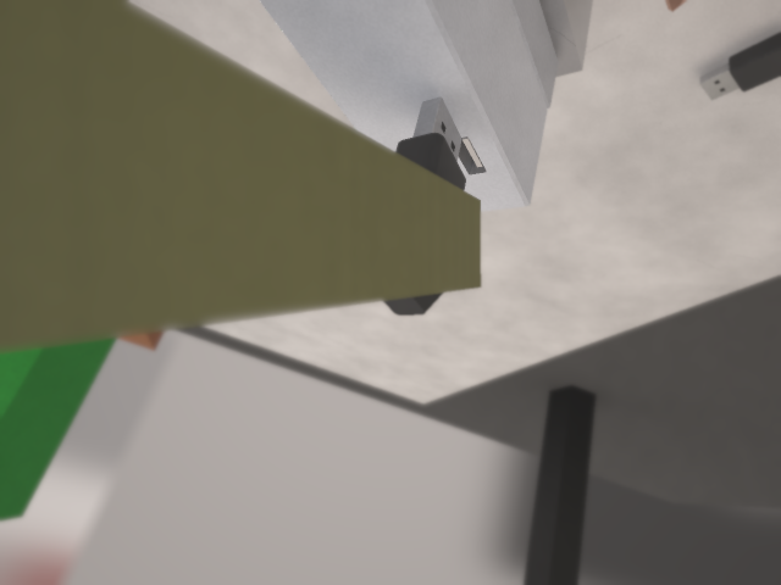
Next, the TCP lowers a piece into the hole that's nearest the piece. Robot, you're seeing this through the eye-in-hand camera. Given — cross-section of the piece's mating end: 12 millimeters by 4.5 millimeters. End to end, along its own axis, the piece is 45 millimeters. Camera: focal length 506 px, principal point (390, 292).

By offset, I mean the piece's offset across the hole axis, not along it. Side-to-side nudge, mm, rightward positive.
8 mm
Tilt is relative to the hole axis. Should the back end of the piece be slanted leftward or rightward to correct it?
It should be slanted leftward.
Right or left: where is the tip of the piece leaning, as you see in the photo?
left
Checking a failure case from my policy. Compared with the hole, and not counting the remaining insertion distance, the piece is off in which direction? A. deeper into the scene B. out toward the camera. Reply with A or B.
B
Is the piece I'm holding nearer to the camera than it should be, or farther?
It's nearer than it should be.
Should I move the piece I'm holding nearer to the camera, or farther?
I should move it farther.
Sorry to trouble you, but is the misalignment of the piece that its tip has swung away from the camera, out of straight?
Yes
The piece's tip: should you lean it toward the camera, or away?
toward
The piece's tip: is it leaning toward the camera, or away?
away
